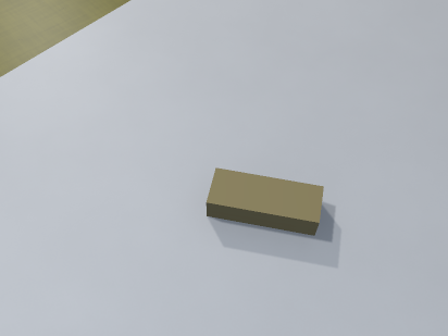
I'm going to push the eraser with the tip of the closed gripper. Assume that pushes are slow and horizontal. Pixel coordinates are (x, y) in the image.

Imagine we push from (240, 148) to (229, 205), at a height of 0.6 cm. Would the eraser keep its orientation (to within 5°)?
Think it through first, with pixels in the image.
In the image, it goes mostly down.
The center of mass is at (264, 201).
The push's line passes left of the center of mass.
Pushing down, left of the center of mass, turns it counterclockwise.
Answer: No.
